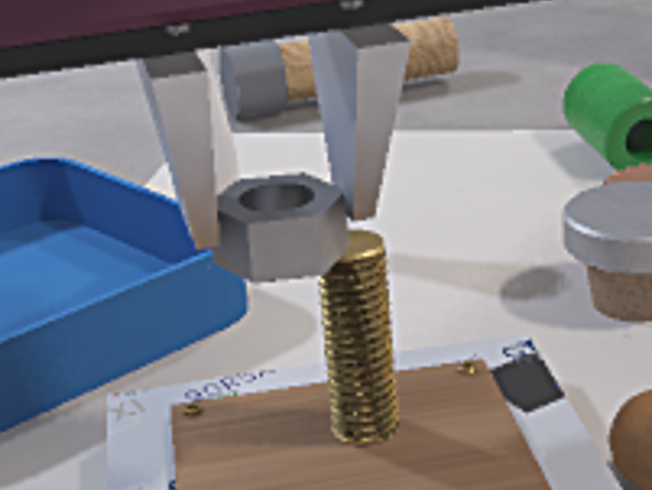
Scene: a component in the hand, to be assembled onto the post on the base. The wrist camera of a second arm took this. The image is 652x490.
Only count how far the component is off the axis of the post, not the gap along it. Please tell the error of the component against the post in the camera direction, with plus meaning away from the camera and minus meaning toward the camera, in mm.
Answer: -7.0 mm
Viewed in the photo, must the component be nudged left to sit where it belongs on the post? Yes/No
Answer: No
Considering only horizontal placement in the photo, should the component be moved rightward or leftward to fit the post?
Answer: It should be moved rightward.
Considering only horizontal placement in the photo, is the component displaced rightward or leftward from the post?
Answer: It's displaced leftward.
